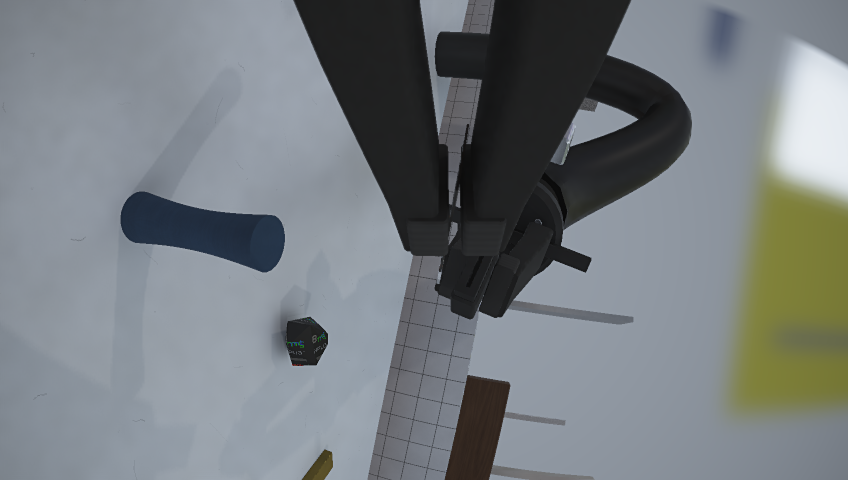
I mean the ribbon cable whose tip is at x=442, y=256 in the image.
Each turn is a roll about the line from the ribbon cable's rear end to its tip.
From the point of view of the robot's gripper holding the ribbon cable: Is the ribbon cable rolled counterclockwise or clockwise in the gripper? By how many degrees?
clockwise, 9.0°
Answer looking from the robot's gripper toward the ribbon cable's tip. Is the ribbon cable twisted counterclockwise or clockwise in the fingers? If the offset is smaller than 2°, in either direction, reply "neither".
clockwise
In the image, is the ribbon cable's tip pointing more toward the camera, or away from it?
away
